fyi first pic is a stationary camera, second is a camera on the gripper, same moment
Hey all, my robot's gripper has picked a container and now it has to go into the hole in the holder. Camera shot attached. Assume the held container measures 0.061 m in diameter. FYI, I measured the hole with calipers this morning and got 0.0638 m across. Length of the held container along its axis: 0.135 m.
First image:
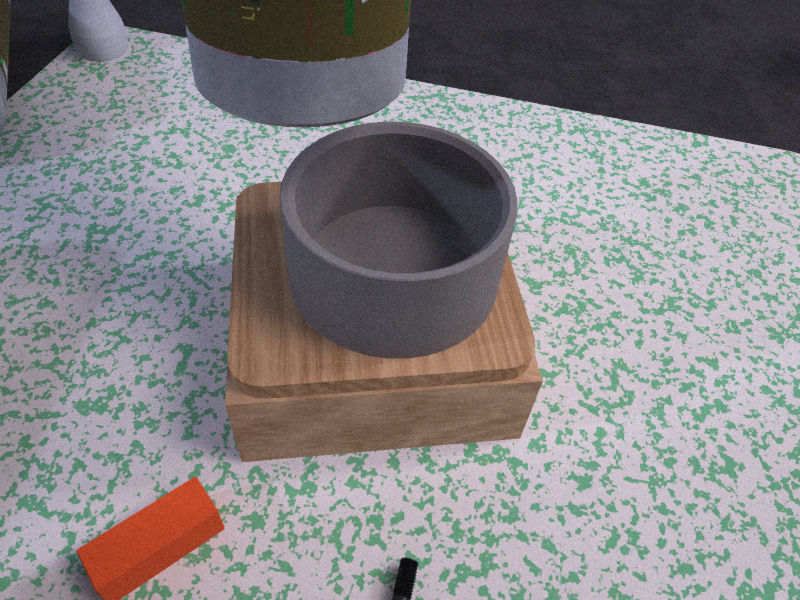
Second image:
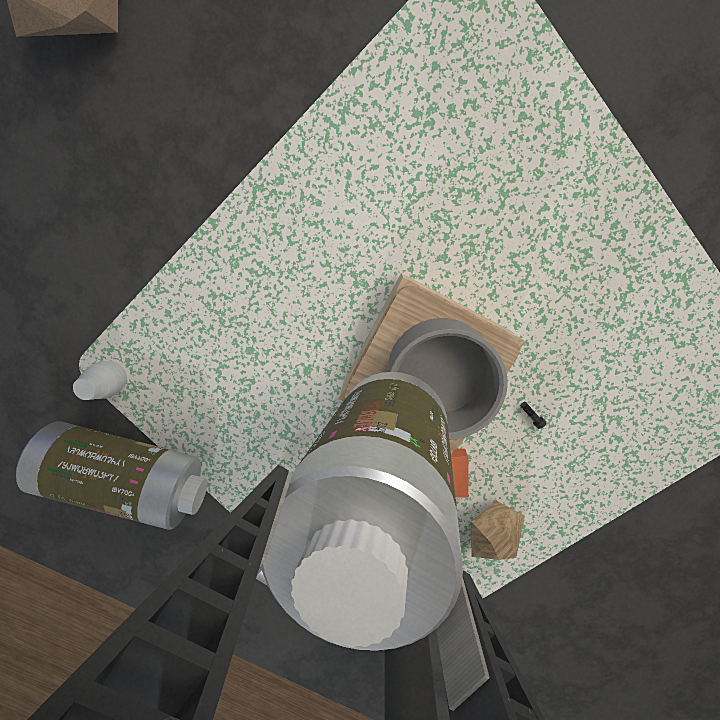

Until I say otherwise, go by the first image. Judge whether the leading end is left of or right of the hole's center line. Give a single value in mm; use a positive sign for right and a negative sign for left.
-29
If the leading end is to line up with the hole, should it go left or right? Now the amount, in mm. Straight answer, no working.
right, 29 mm
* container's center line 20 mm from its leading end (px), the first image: (299, 11)
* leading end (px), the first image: (302, 81)
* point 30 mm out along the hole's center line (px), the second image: (455, 405)
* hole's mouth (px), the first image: (399, 191)
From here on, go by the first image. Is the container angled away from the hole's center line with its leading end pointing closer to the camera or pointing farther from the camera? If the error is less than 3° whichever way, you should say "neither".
closer
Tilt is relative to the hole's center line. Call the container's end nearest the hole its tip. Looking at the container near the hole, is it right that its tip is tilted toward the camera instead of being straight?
Yes
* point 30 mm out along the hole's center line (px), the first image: (405, 106)
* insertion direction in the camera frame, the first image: [-0.05, 0.64, 0.77]
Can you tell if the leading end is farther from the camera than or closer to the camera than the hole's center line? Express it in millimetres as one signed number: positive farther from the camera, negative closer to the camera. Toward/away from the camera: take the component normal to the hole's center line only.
21
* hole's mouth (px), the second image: (447, 387)
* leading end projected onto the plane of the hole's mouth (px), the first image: (306, 146)
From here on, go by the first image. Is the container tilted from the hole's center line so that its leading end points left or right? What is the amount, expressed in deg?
left, 1°
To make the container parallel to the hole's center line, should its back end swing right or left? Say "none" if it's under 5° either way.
none
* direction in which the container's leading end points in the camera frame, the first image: [-0.06, 0.74, 0.67]
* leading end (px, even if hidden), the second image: (393, 422)
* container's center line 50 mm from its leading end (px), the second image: (383, 459)
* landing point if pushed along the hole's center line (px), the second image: (392, 406)
